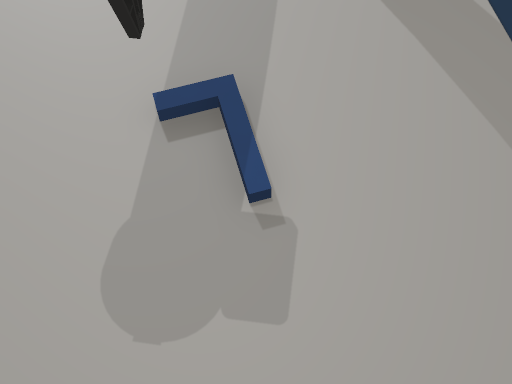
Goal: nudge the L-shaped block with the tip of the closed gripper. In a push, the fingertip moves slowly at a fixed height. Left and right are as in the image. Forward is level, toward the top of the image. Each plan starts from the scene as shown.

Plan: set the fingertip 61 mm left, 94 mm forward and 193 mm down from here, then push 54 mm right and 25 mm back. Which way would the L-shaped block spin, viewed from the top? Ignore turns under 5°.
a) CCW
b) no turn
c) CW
b

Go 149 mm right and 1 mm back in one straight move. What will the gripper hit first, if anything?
Nothing

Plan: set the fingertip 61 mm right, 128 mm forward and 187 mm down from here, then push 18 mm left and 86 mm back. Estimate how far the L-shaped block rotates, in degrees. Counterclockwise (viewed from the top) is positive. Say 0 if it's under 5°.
0

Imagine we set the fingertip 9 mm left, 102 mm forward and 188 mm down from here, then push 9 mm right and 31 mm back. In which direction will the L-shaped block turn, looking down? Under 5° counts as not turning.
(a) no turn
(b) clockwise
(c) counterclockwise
c

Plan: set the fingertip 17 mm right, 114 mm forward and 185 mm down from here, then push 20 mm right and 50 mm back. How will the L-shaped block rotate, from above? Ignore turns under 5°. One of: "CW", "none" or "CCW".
none

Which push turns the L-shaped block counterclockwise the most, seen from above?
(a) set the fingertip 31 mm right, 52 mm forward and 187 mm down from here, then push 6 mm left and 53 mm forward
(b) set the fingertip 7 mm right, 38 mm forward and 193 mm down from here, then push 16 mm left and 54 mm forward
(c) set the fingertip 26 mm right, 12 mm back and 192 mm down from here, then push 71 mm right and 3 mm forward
(c)

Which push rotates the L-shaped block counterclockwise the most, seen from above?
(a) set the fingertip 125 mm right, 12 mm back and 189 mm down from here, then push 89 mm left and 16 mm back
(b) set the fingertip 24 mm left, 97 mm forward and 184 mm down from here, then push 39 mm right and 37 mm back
(b)

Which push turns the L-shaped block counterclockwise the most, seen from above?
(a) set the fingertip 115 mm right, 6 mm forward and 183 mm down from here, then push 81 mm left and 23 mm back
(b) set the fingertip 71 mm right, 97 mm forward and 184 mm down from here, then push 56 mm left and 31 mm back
(b)
